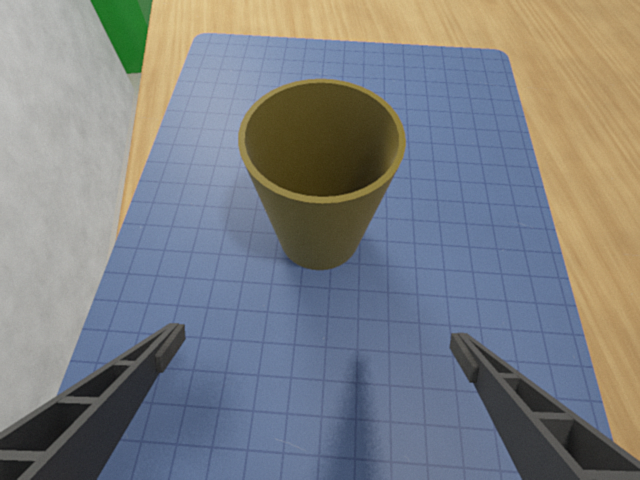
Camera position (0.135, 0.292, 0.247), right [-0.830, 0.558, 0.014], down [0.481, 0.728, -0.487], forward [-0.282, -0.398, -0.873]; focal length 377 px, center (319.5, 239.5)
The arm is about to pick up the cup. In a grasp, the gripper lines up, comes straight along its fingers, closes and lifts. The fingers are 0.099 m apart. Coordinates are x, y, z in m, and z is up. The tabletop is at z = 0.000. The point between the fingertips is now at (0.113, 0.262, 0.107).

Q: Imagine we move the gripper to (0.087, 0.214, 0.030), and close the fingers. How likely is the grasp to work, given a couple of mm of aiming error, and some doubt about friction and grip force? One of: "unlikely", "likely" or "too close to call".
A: unlikely

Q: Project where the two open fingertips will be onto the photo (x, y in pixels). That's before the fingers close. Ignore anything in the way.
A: (229, 280) and (388, 285)

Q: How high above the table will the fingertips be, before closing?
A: 0.030 m
